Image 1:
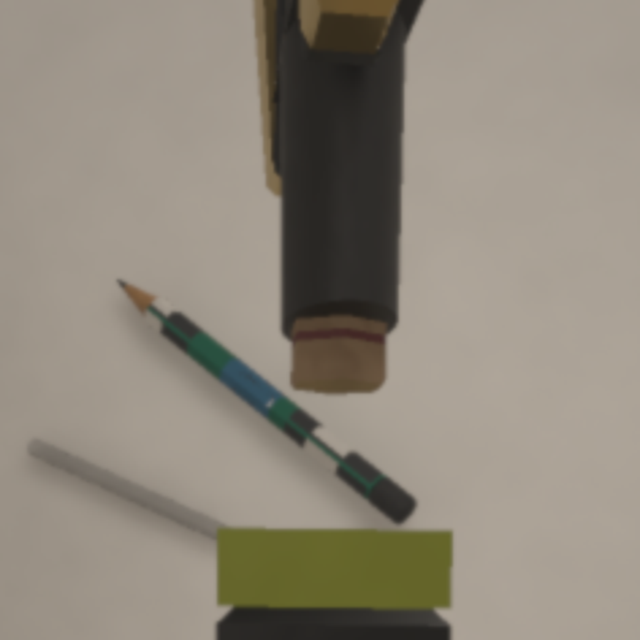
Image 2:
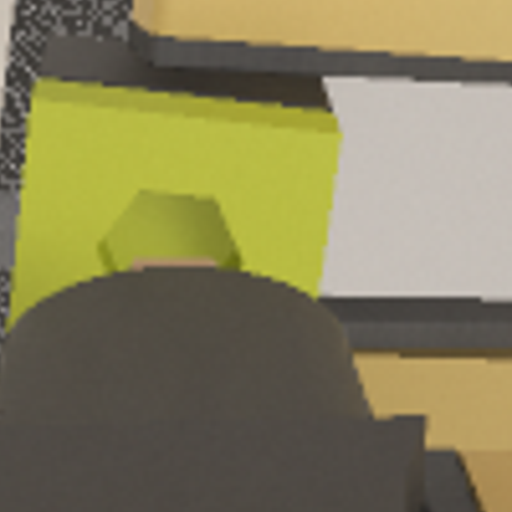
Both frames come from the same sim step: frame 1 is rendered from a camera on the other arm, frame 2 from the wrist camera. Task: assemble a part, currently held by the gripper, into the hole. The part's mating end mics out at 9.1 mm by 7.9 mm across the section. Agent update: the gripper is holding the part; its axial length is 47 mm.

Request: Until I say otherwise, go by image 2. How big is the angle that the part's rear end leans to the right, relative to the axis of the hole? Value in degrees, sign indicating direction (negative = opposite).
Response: 0
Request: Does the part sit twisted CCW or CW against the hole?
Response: It sits twisted 8° CCW.
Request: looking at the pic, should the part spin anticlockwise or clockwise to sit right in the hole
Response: clockwise
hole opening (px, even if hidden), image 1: x=334, y=533
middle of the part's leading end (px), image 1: x=337, y=387
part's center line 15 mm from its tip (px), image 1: x=339, y=216
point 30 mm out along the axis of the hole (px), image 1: x=339, y=195
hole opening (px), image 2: x=170, y=256
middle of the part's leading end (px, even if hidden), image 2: x=174, y=319
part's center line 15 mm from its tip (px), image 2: x=177, y=412
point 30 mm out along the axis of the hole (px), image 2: x=172, y=427
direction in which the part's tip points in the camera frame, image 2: [-0.02, -0.29, 0.96]
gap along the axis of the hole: 1.30 cm
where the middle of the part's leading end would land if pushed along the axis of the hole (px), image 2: x=173, y=255
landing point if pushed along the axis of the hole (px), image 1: x=335, y=533
